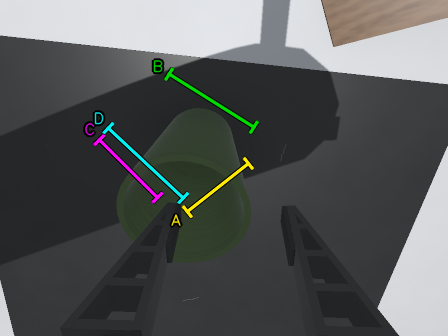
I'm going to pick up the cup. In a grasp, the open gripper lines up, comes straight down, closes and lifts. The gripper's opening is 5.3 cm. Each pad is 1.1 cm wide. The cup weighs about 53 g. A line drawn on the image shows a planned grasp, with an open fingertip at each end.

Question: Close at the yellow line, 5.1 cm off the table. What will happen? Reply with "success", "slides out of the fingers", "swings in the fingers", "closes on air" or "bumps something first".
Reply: bumps something first
